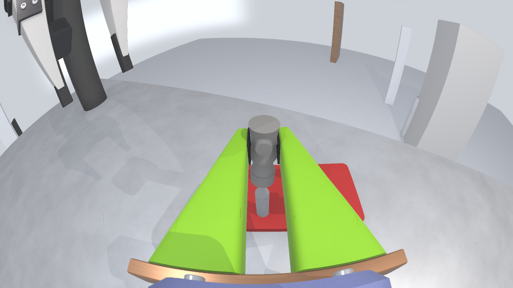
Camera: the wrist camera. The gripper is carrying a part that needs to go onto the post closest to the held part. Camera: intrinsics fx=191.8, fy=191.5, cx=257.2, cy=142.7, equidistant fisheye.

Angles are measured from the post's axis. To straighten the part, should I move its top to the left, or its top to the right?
Top to the left
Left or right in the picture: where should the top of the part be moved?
Left
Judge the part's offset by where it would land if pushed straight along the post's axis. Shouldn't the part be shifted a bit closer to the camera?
Yes
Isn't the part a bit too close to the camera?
No
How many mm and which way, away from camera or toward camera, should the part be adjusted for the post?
3 mm toward the camera.
